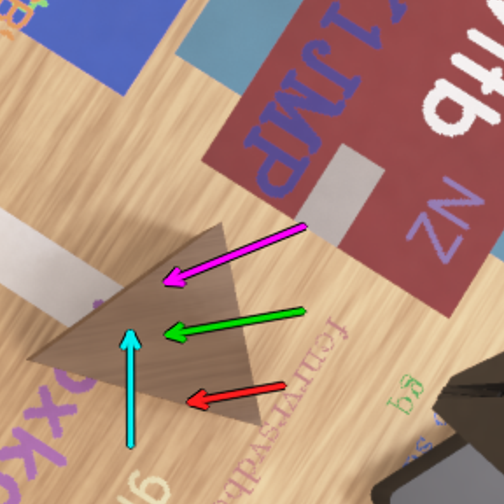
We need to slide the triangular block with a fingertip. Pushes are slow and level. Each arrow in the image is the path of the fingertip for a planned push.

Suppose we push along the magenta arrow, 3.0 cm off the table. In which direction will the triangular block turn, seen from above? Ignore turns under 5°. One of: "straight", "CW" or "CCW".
CCW
